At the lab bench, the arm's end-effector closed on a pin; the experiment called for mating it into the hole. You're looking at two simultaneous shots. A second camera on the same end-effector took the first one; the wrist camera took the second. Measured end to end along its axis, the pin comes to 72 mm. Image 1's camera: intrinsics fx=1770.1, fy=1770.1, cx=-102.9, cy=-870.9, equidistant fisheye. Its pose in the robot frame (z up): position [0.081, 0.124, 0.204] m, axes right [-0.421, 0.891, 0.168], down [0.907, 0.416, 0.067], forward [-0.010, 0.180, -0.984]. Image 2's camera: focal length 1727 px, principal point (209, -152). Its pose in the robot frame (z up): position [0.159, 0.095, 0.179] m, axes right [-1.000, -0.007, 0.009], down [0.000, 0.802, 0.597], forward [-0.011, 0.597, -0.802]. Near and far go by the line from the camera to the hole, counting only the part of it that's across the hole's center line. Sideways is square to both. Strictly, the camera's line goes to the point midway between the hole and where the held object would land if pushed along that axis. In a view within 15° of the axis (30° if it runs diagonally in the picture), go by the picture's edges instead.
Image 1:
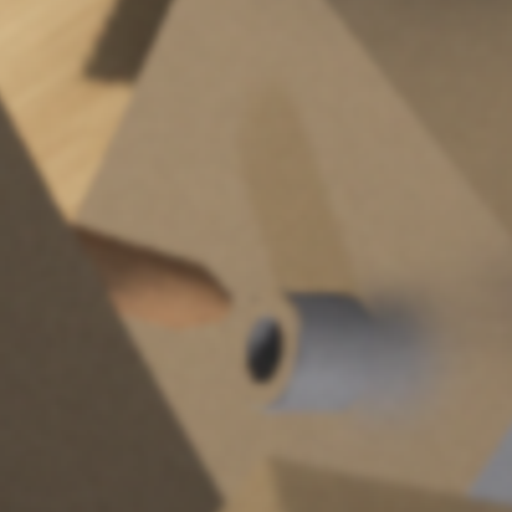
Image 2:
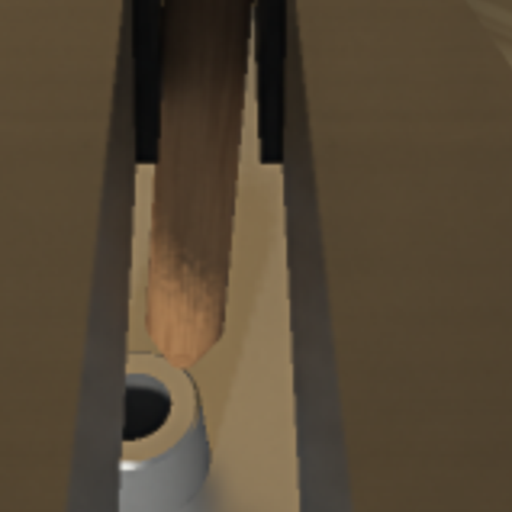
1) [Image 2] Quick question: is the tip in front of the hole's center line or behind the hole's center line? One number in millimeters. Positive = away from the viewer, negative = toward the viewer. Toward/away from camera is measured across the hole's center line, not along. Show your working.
Image 2: tip at (182, 357), hole at (132, 406)
Image 1: tip at (225, 306), hole at (264, 350)
Let g be the gap along the axis, d the offset away from image 2's camera, and s the offset to the right in image 2
s ≈ 4.9 mm
In image 2 it looks 2.8 mm out along the axis: 0.59 g + 0.81 d - 0.02 s = 2.8
In image 1 it looks 3.8 mm out along the axis: 0.86 g + 0.45 d - 0.25 s = 3.8
Solving: g = 6.4 mm, d = -1.1 mm
Answer: -1.1
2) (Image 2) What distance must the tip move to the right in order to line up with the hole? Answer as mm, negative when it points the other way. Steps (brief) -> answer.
Tip at (182, 357), hole at (132, 406)
Gap along the axis ≈ 6.3 mm
Pushed straight in, it lands at (190, 402)
Its miss has a component of 58.0 px to the right
Scale that way ≈ 11.76 px/mm
Offset = 58.0 / 11.76 = 4.9 mm
Answer: -4.9
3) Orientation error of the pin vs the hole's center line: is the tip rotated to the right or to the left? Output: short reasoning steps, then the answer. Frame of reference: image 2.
Tip at (182, 357)
30 mm back along its center line: (203, 72)
If it were straight, that would be at (134, 101)
The difference has a component of 74.4 px to the right
At about 13.6 px/mm, that's 74.4 / 13.6 = 5.5 mm
Its rear end leans asin(5.5 / 30) = 11° that way, so its tip points to the left
Answer: left
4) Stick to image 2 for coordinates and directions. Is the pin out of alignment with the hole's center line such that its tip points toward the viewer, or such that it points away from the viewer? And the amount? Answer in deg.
toward, 4 deg
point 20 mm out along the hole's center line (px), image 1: (62, 336)
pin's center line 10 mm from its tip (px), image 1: (128, 278)
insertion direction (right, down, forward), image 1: [0.93, 0.31, 0.18]
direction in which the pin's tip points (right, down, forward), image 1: [0.88, 0.47, 0.08]
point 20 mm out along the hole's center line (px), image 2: (98, 252)
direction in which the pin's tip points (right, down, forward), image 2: [-0.06, 0.86, 0.51]
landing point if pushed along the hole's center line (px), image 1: (286, 310)
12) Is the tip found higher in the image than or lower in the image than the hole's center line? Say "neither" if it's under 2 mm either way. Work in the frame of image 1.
higher
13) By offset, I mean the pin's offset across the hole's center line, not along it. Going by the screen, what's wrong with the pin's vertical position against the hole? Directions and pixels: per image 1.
It's high
